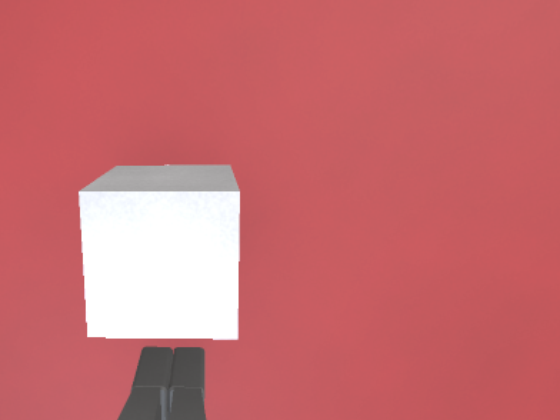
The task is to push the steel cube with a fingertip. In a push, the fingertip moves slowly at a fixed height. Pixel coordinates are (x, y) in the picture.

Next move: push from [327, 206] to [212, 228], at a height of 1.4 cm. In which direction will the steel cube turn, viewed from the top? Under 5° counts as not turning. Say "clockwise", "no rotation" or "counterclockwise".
no rotation
